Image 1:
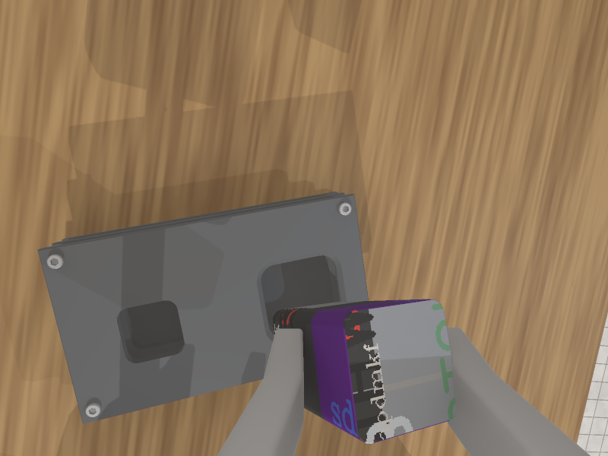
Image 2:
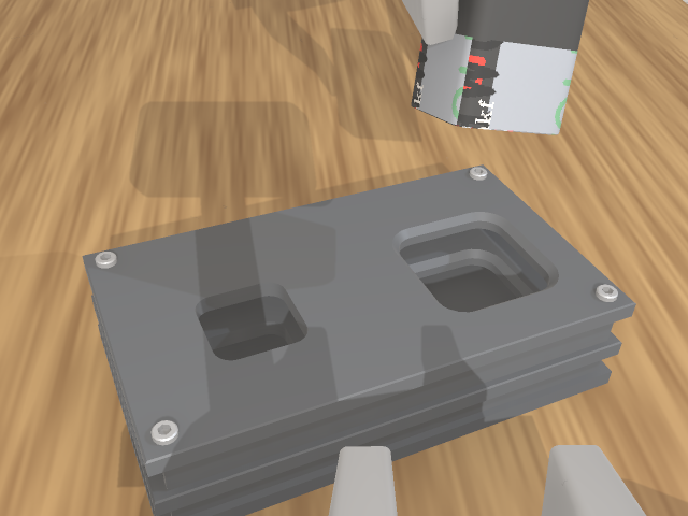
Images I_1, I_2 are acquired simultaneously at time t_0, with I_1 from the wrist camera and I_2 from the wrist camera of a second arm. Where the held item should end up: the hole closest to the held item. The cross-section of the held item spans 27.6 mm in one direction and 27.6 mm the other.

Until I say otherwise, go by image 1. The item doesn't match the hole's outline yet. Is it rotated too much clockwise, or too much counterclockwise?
It's rotated too much clockwise.
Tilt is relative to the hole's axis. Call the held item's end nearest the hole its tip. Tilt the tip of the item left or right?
Right
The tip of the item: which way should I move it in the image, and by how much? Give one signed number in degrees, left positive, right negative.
-10.8°
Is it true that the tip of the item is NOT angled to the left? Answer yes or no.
no
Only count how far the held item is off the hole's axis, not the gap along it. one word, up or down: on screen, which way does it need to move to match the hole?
up
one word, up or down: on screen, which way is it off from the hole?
down
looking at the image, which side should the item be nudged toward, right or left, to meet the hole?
right
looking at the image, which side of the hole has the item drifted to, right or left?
left
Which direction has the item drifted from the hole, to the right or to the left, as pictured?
It has drifted to the left.
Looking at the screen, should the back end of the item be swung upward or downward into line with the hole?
downward
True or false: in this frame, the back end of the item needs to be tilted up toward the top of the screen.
False
